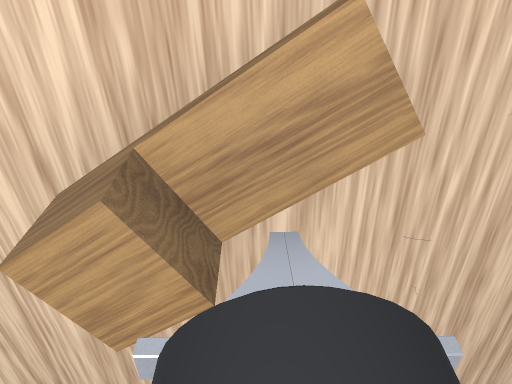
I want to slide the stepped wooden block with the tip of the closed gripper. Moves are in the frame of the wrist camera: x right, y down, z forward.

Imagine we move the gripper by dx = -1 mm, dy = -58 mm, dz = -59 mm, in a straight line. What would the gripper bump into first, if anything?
Nothing

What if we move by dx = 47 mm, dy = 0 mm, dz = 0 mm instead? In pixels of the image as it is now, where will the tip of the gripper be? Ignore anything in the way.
[403, 235]

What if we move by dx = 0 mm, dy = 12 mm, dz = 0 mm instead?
[283, 264]
